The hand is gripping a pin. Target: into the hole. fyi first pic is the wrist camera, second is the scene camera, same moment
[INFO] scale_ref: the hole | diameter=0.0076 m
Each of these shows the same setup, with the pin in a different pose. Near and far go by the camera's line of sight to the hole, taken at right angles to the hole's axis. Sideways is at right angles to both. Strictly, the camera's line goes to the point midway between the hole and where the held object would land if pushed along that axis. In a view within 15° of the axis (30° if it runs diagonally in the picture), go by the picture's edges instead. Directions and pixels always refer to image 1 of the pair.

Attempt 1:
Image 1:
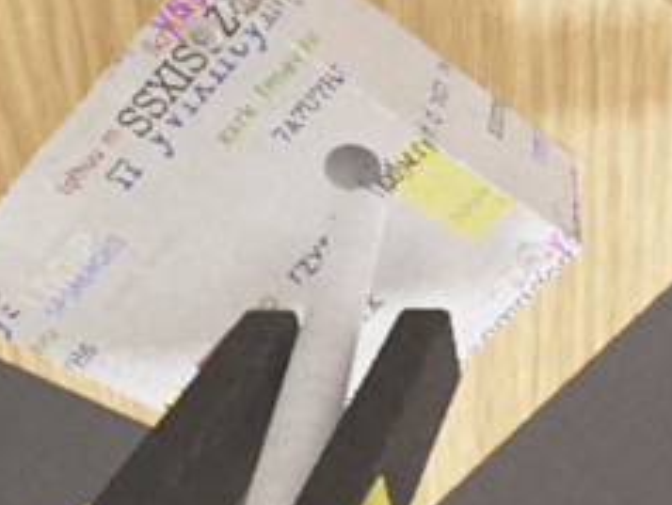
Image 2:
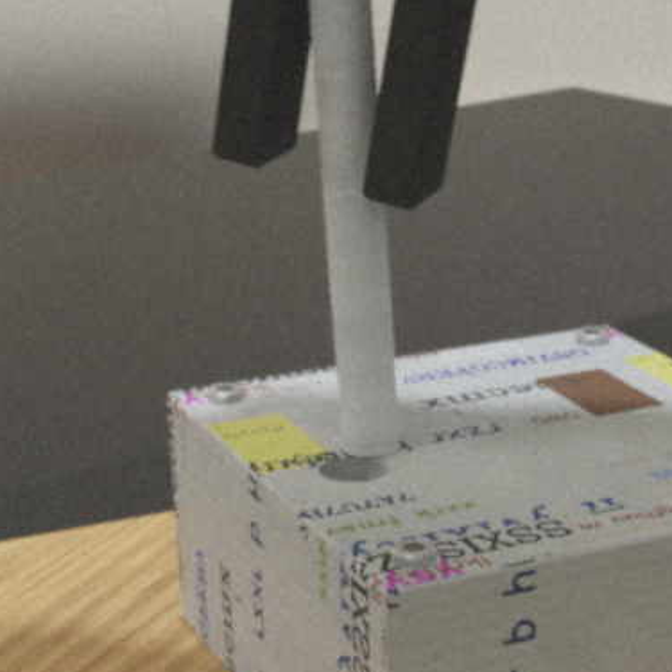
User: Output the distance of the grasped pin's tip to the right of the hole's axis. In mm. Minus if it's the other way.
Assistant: 3.1
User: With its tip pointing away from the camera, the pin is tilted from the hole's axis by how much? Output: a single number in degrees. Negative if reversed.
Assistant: 2
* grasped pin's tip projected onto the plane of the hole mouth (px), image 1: (363, 207)

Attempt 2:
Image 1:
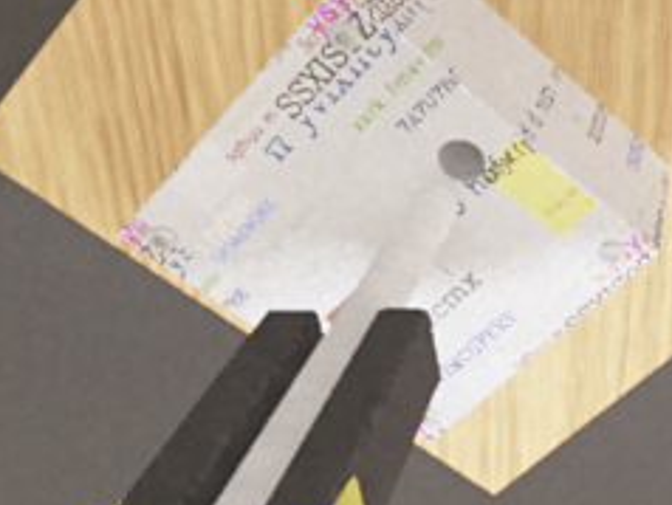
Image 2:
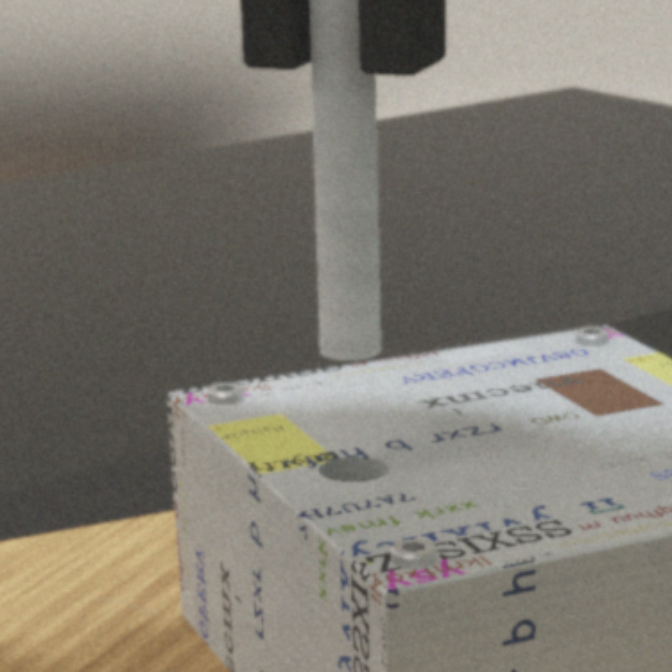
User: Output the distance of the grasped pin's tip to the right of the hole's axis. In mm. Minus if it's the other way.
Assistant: 0.0
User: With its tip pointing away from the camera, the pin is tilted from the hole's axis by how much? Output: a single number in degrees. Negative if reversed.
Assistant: 0
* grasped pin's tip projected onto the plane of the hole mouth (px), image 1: (461, 160)

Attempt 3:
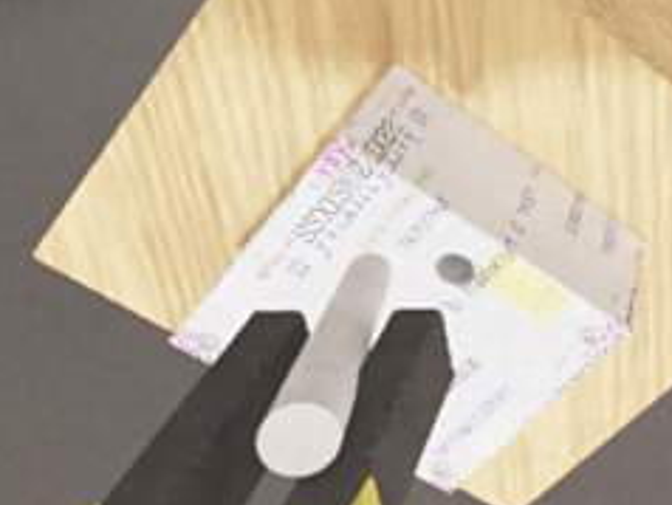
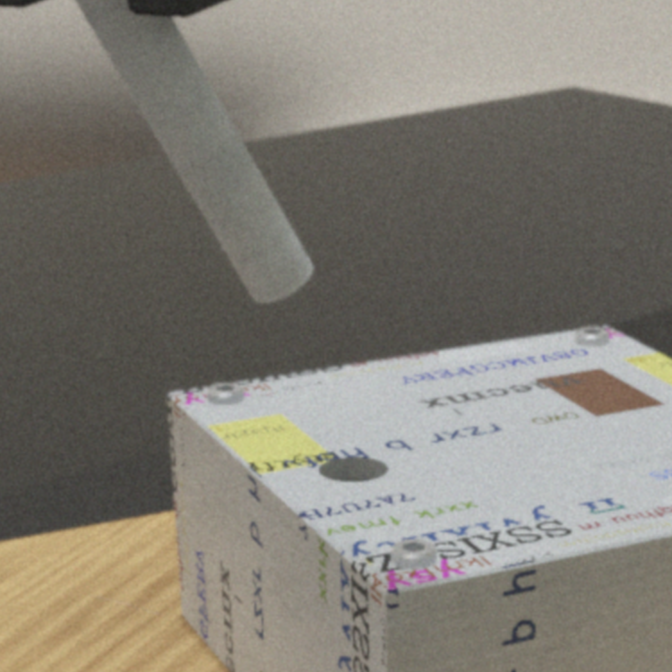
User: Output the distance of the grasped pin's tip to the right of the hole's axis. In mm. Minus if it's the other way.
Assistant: -11.7
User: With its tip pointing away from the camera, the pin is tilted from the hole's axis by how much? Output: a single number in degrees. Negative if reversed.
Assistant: 28
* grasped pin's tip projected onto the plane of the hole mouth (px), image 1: (424, 176)

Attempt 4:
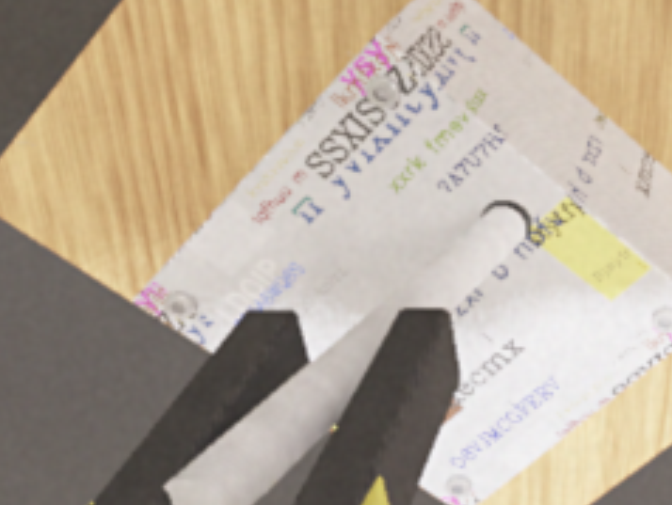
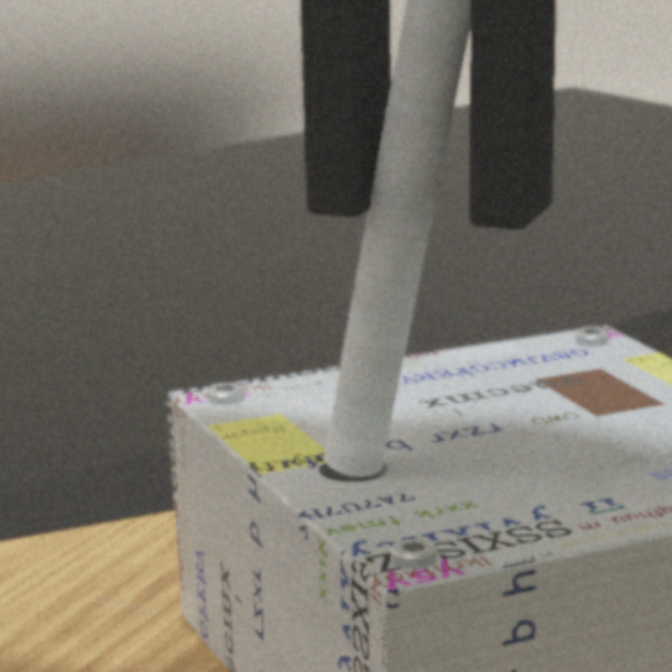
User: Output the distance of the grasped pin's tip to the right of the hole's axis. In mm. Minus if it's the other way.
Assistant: 0.1
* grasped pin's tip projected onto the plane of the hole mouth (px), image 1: (506, 223)
